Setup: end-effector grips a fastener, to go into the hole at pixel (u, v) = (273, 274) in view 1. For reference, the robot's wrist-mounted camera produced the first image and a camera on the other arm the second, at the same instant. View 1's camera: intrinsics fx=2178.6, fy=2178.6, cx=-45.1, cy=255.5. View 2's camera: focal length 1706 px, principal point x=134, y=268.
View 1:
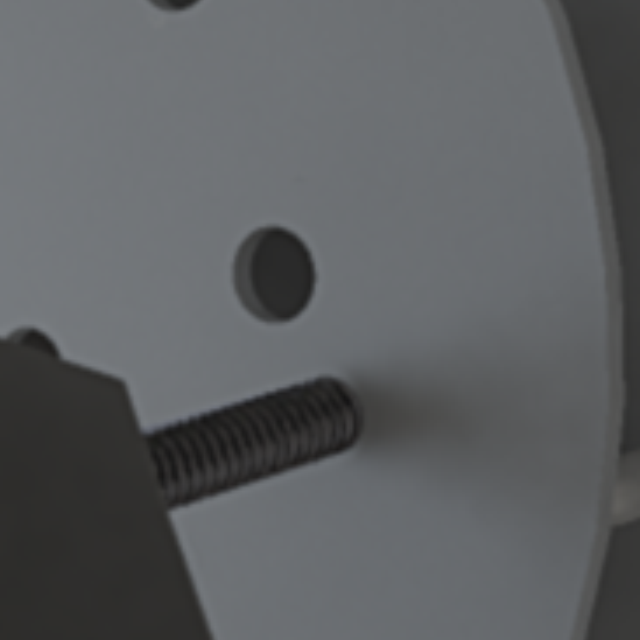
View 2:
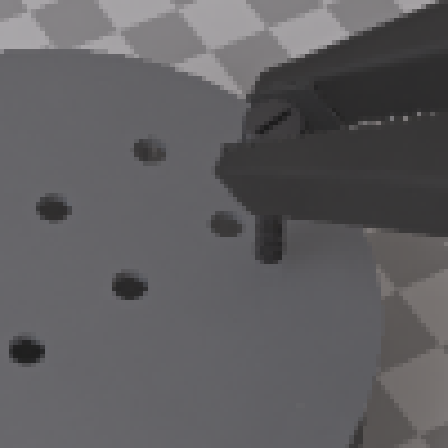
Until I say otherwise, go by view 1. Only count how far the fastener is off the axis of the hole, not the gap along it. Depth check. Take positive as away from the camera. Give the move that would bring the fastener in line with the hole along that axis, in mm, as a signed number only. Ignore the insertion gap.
+3.3

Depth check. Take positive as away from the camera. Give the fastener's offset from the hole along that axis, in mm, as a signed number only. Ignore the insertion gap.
-3.3

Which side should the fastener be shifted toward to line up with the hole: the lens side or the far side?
the far side

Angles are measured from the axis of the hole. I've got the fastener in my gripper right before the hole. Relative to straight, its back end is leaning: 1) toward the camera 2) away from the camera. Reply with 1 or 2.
2

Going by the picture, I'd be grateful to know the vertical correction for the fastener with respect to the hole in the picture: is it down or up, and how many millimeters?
Up, 10.8 mm

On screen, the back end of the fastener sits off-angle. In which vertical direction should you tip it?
Up

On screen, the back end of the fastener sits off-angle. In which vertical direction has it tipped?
Down
